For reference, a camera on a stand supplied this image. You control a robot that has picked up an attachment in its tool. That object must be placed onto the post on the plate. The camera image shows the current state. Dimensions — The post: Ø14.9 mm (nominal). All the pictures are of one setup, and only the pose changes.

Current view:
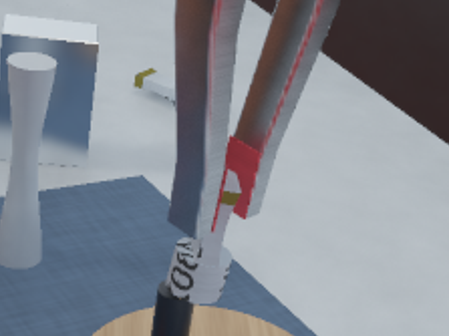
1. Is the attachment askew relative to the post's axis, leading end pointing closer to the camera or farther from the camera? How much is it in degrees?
Closer, 2°
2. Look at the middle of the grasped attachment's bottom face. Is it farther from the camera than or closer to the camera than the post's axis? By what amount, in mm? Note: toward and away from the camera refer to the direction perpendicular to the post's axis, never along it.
Farther, 0.2 mm
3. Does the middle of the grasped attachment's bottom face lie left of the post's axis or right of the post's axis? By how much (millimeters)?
Right, 6.2 mm
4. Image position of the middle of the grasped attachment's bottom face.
[193, 288]
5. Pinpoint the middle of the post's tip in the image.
[177, 289]
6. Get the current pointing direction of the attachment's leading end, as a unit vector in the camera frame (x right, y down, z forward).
[-0.28, 0.87, 0.41]
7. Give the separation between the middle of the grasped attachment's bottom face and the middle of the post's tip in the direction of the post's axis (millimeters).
1.3 mm

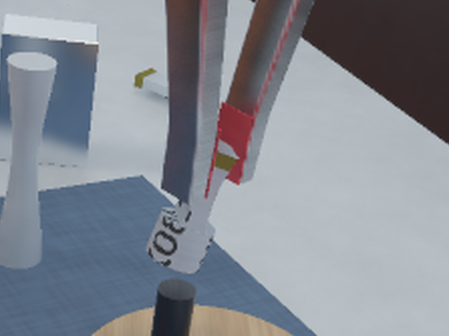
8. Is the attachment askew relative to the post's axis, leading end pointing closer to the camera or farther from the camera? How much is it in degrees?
Closer, 11°
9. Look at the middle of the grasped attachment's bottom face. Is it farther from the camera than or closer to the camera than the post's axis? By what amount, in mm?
Farther, 2.7 mm
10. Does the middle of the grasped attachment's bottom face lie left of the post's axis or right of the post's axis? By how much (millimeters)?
Left, 3.6 mm
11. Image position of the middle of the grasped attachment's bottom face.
[172, 259]
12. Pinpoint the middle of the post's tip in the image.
[177, 289]
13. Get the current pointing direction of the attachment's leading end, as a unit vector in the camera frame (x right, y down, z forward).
[-0.40, 0.88, 0.25]
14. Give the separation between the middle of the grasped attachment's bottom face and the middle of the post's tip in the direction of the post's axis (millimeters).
11.4 mm

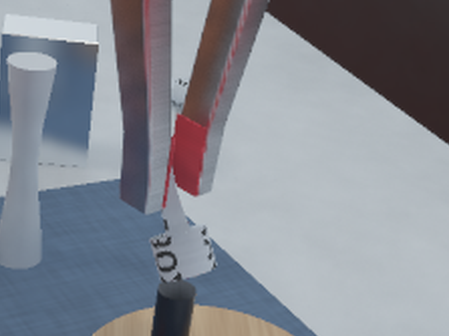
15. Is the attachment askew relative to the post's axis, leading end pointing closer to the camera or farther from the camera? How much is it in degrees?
Closer, 24°
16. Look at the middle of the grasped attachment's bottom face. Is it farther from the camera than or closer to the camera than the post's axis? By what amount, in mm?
Closer, 2.3 mm
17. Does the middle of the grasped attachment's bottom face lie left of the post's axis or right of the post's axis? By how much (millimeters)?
Right, 3.6 mm
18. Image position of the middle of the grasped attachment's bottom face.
[189, 274]
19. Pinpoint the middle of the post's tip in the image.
[177, 289]
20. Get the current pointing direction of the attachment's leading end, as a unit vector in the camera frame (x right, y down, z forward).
[0.25, 0.97, 0.09]
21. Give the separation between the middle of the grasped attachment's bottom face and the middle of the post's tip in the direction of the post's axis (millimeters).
8.9 mm

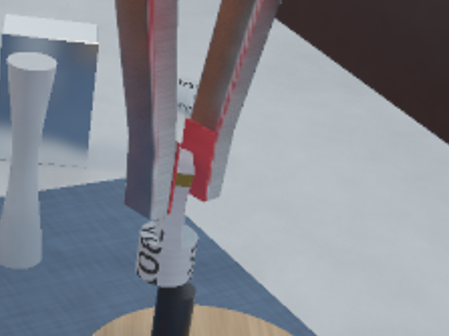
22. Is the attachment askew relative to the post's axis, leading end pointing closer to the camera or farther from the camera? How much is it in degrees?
0°
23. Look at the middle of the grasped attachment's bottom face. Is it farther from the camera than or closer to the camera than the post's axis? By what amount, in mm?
Farther, 4.5 mm
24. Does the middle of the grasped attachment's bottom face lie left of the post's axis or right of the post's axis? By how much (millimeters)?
Left, 6.1 mm
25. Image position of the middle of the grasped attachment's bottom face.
[163, 271]
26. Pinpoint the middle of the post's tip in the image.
[177, 289]
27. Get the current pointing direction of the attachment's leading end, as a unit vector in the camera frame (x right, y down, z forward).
[-0.18, 0.87, 0.46]
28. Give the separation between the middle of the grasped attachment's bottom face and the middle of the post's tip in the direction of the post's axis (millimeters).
4.2 mm

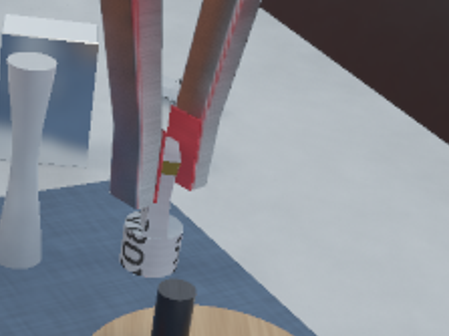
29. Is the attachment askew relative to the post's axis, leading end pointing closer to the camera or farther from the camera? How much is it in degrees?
Closer, 1°
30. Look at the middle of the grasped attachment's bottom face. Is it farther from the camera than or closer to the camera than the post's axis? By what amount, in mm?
Farther, 0.9 mm
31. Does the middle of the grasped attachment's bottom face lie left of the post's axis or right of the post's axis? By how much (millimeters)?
Left, 12.3 mm
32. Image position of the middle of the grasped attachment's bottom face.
[148, 262]
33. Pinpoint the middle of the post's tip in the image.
[177, 289]
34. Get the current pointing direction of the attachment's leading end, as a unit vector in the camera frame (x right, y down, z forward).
[-0.19, 0.88, 0.45]
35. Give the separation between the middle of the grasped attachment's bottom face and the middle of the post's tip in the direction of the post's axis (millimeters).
9.5 mm

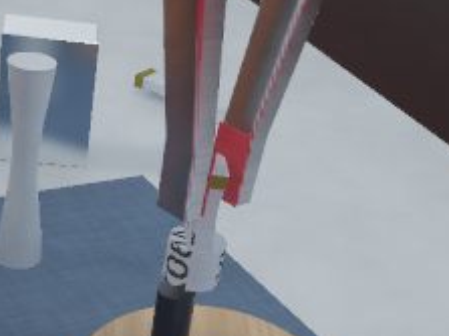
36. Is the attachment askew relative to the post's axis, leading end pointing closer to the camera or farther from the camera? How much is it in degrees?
Closer, 3°
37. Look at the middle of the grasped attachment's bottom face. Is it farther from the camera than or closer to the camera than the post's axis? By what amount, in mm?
Closer, 0.2 mm
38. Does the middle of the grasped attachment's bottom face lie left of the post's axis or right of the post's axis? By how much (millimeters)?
Right, 4.3 mm
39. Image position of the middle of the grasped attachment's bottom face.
[190, 277]
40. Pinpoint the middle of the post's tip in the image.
[177, 289]
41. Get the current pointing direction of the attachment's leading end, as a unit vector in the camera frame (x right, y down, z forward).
[-0.21, 0.88, 0.41]
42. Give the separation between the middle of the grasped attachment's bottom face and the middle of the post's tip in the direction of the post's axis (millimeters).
6.5 mm
